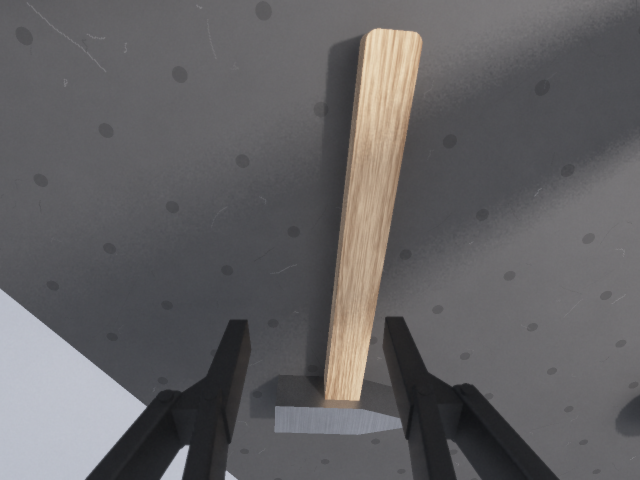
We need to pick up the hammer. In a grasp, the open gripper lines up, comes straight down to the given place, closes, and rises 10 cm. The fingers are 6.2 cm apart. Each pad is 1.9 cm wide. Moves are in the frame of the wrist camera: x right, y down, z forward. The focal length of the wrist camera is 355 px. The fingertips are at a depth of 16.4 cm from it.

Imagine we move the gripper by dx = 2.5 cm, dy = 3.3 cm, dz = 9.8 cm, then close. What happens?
It swings in the fingers, since they grip too far from its center of mass.

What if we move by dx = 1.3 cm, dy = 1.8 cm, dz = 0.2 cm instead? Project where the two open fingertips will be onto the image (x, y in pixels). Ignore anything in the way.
(277, 372) and (409, 369)

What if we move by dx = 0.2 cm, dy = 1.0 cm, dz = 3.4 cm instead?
(264, 336) and (375, 334)

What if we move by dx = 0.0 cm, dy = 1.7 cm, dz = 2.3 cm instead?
(258, 355) and (375, 353)

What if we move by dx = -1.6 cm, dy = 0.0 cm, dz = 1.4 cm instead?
(222, 328) and (346, 325)
